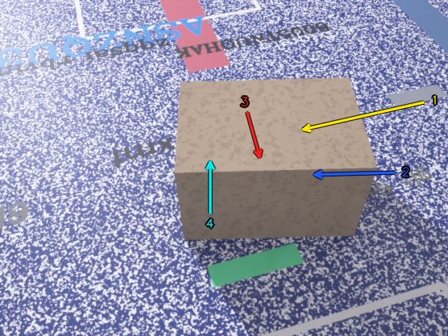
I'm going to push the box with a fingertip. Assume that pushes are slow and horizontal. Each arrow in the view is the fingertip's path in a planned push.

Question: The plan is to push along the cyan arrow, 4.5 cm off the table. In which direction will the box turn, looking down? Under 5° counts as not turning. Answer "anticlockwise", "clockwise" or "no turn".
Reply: clockwise
